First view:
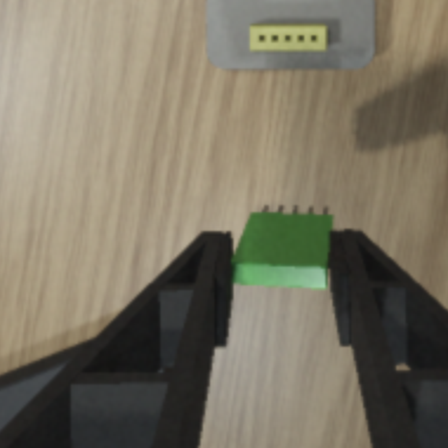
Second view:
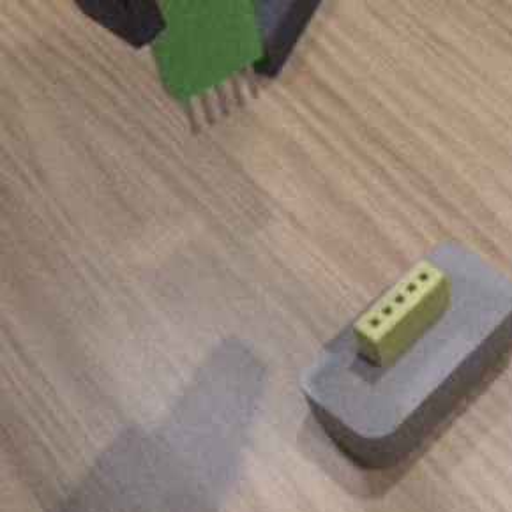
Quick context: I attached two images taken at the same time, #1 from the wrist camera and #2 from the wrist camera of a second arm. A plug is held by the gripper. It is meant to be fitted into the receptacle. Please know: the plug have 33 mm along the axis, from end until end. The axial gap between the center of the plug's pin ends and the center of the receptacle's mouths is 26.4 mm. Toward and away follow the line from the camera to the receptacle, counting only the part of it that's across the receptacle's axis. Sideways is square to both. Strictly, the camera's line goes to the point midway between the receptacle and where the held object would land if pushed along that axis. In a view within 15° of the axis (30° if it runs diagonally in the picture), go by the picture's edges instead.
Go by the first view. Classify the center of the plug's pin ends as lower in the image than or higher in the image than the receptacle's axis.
Lower
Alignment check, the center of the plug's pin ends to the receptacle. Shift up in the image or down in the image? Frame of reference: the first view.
Up
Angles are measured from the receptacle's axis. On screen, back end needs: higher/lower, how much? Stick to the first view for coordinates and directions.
Higher, 5°
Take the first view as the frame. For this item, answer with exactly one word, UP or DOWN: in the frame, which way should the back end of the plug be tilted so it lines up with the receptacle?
UP
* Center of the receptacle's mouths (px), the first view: [288, 38]
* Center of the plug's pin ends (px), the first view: [296, 207]
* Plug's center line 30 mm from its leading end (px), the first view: [280, 267]
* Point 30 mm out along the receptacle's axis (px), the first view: [291, 50]
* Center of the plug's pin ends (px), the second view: [226, 115]
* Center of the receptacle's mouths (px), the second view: [399, 299]
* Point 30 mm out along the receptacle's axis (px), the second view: [375, 197]
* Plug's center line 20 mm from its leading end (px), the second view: [198, 13]
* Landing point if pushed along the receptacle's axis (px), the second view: [263, 209]
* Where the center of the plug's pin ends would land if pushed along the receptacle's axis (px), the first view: [292, 176]
